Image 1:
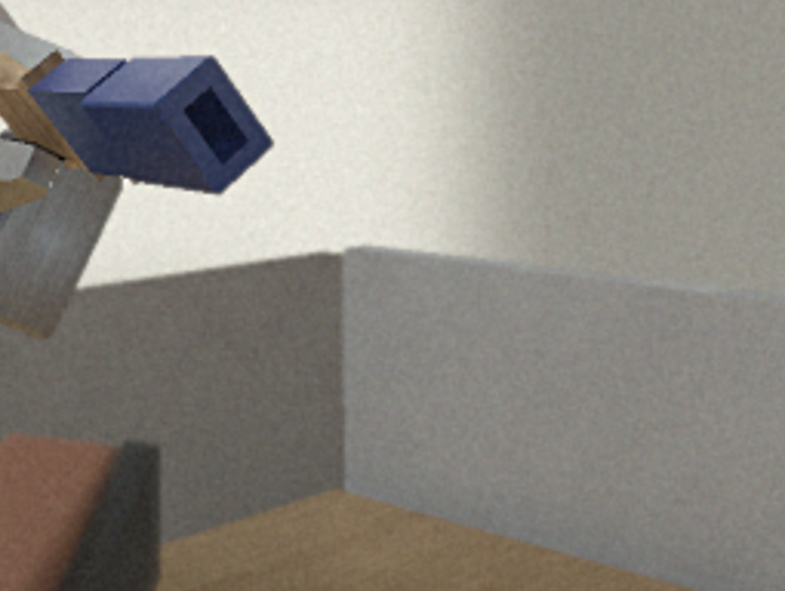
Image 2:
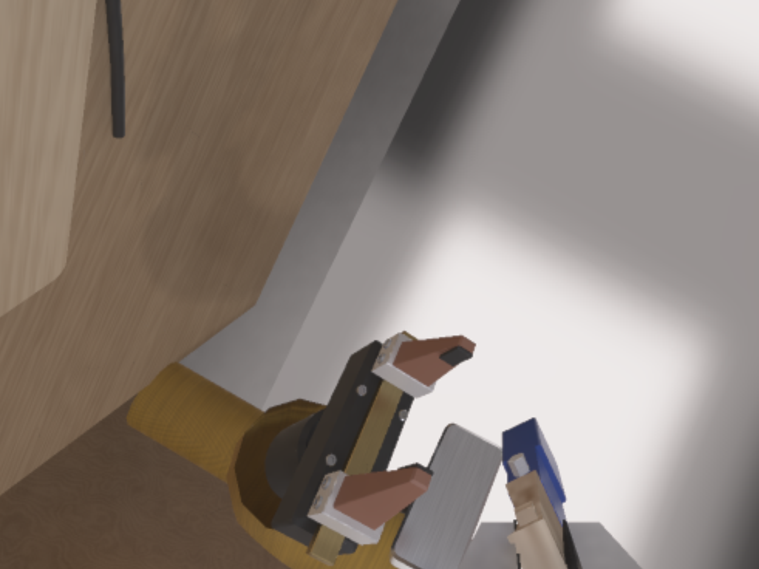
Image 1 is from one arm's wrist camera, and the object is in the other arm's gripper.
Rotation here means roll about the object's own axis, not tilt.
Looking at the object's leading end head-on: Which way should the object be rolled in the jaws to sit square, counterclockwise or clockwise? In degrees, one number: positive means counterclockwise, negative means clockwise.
+25

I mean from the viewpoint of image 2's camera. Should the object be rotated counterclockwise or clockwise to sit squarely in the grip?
Clockwise
